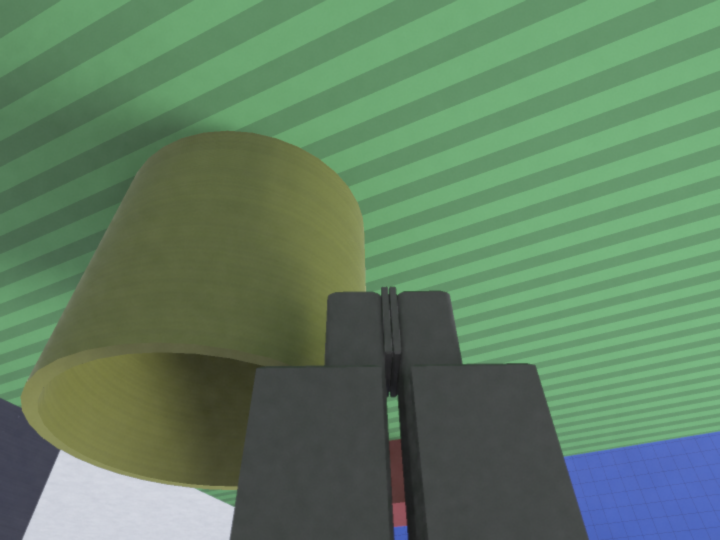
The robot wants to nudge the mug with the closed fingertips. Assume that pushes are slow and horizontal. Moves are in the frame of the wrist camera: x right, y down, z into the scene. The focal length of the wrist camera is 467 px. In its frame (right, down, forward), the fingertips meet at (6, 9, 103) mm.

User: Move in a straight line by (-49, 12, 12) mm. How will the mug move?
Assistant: It slides, and turns counterclockwise by about 35° (seen from above).
